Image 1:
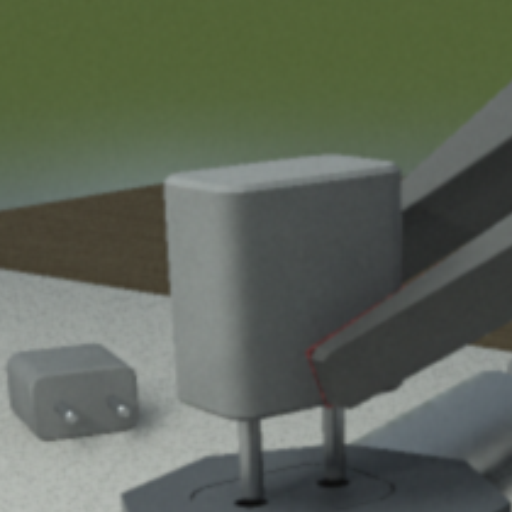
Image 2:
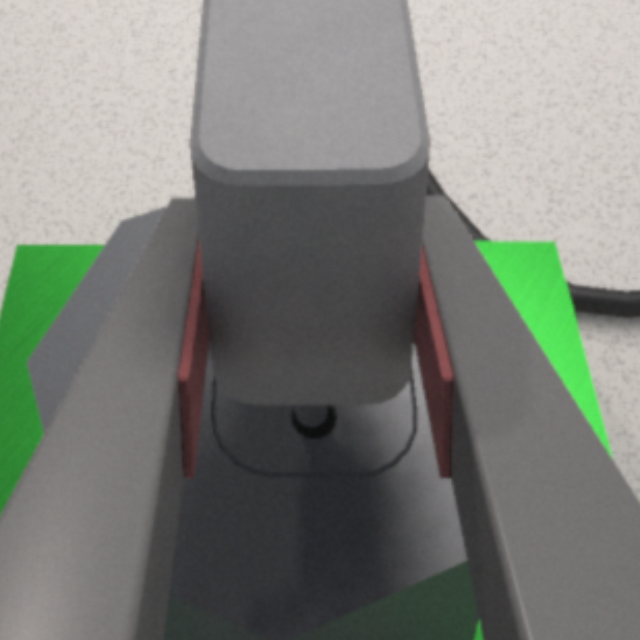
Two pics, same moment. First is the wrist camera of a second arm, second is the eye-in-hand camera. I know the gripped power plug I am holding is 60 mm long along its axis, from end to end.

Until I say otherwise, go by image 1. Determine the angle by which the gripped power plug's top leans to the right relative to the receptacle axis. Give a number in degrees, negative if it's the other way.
0

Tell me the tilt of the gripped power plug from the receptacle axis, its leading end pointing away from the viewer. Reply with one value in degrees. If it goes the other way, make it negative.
0

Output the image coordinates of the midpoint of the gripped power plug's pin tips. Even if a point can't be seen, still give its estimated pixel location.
(294, 487)

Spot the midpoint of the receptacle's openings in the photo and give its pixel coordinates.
(293, 492)

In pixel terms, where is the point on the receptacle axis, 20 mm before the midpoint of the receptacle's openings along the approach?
(289, 390)

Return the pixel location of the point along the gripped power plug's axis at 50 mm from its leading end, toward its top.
(284, 223)

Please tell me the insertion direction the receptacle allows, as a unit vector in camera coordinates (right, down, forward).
[0.04, 0.94, 0.35]

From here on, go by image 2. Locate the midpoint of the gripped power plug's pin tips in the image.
(309, 353)

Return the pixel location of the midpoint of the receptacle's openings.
(312, 356)

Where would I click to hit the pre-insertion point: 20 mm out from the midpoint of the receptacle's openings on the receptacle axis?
(311, 270)

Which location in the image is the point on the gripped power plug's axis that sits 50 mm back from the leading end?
(306, 107)

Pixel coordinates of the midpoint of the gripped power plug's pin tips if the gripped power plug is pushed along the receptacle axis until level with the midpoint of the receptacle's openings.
(309, 357)

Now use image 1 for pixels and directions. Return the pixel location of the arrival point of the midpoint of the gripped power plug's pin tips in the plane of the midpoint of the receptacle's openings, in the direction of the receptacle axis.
(294, 492)

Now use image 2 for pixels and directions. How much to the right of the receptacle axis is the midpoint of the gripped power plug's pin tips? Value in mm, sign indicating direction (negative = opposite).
0
